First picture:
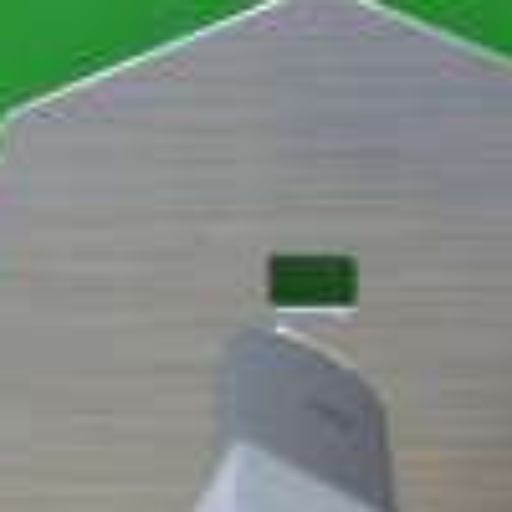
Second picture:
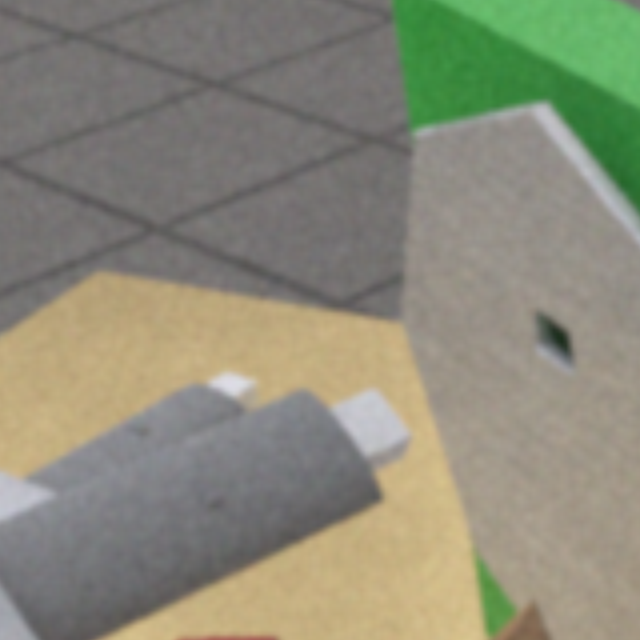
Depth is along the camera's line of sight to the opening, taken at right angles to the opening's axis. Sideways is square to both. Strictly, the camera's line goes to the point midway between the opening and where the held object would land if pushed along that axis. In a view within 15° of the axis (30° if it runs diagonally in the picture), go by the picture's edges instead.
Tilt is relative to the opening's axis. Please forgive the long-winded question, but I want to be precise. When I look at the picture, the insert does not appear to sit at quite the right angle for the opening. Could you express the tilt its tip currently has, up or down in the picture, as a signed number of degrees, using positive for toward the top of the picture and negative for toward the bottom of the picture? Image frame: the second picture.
+5°

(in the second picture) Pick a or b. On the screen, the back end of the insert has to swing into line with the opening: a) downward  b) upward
b

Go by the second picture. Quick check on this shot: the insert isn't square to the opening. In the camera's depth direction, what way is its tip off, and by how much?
Away from the camera, 5°

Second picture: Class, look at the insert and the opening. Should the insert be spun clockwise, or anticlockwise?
anticlockwise

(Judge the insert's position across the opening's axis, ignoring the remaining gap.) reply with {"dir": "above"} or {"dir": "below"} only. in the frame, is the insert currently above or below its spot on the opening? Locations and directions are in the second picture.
{"dir": "below"}

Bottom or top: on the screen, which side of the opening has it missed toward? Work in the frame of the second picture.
bottom

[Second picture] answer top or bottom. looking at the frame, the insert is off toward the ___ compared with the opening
bottom
